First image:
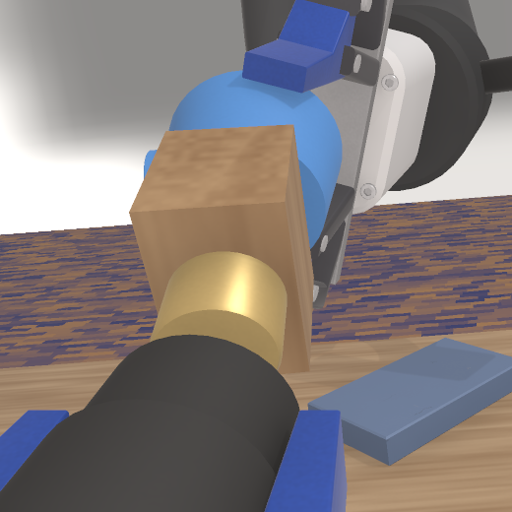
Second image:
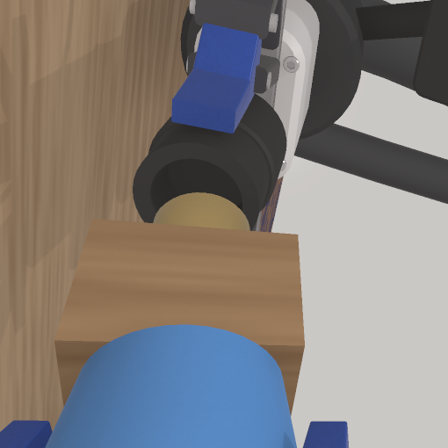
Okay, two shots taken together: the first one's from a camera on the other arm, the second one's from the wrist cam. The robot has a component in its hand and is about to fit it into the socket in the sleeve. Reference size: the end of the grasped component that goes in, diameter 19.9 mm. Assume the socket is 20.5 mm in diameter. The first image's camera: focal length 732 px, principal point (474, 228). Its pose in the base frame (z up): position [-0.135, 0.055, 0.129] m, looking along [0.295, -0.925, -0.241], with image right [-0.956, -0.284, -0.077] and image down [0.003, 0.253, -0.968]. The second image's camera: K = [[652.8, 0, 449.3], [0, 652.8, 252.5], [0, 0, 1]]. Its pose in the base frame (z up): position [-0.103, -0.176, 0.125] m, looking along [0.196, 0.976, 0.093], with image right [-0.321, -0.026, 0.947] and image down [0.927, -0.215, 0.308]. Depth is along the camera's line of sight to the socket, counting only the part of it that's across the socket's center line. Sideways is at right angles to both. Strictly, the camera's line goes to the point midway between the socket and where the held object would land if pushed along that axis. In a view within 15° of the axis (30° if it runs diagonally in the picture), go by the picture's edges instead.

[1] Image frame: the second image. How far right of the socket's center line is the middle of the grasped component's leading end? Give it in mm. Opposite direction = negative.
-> 4

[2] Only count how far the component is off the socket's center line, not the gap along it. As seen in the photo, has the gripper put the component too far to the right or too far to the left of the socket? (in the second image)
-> It has put it too far to the right.

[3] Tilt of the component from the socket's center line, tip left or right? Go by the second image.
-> left

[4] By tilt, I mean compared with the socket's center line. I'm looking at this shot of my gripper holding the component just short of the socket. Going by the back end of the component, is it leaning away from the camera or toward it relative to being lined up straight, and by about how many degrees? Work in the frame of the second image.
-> Away from the camera, 6°
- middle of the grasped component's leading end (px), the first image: (216, 357)
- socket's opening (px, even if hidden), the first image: (204, 418)
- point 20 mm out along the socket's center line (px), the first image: (244, 343)
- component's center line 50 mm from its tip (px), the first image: (248, 196)
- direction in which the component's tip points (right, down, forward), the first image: [0.16, 0.54, -0.83]
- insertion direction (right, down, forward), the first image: [0.00, 0.40, -0.92]
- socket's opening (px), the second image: (197, 200)
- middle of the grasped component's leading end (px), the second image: (202, 227)
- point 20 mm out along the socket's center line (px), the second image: (173, 242)
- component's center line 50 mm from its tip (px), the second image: (182, 417)
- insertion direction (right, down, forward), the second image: [-0.09, -0.50, 0.86]
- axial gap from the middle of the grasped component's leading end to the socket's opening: 10 mm
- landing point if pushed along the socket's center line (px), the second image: (213, 207)
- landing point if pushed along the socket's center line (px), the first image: (192, 397)
